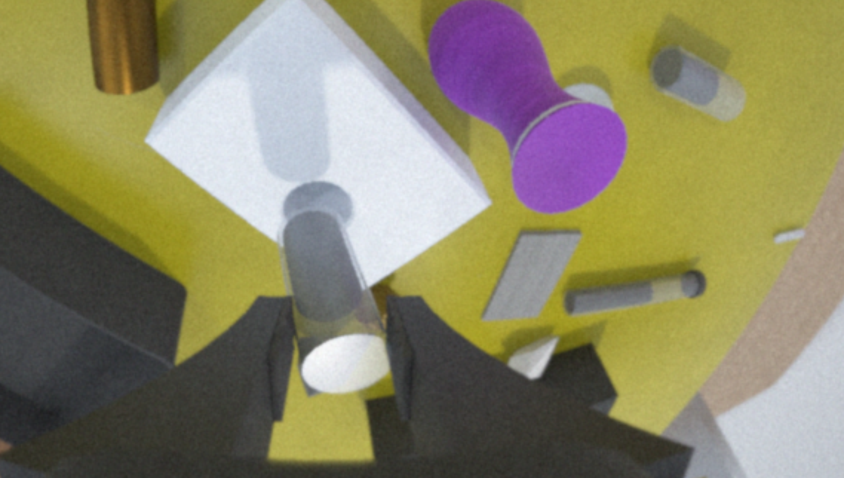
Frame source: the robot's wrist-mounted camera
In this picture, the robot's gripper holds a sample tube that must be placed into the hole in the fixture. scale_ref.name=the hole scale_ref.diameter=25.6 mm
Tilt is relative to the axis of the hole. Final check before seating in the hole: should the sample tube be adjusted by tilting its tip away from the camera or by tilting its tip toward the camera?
It should be adjusted by tilting its tip 6° toward the camera.

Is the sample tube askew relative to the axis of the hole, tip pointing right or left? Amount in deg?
Left, 8 degrees

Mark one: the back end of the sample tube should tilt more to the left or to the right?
left

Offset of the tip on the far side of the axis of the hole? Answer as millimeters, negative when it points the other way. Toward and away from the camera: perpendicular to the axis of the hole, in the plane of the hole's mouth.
-8
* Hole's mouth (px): (318, 211)
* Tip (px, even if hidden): (310, 231)
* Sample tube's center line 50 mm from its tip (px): (344, 350)
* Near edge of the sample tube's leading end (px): (308, 206)
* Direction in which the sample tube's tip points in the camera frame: [-0.27, -0.41, 0.87]
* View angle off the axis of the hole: 40 degrees
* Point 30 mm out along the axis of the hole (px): (321, 271)

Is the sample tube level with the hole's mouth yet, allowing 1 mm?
No
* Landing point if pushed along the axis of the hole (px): (309, 194)
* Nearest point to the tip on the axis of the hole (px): (320, 248)
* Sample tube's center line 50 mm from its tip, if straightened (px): (317, 364)
